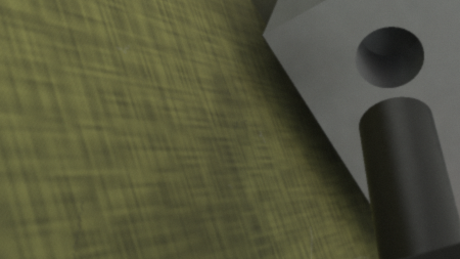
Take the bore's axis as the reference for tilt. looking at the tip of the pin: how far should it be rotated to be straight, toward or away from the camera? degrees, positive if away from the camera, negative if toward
+16°
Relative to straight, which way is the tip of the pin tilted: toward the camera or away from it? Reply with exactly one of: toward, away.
toward
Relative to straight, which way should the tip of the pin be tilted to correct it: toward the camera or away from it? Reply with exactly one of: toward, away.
away
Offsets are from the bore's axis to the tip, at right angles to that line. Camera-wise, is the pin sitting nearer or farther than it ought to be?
nearer
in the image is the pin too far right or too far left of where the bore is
too far right
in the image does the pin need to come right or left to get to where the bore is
left
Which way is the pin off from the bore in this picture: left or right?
right
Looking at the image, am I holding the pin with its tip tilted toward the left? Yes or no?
Yes
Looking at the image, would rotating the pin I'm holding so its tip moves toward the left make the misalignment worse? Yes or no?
Yes
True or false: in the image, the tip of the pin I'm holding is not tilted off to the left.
False
